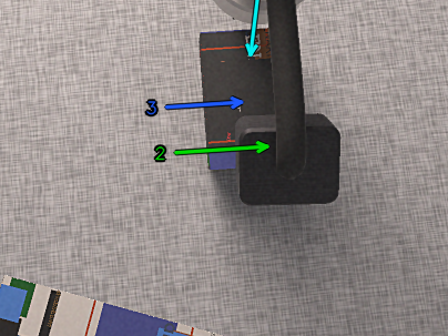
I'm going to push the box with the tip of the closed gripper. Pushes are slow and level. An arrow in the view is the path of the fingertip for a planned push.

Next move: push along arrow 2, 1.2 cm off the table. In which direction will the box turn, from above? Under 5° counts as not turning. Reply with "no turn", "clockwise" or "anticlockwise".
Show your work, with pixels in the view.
The push goes from [175, 152] to [266, 146].
In the view, it goes mostly right.
The center of mass is at [248, 99].
The push's line passes below the center of mass.
Pushing right, below the center of mass, turns it counterclockwise.
Answer: anticlockwise
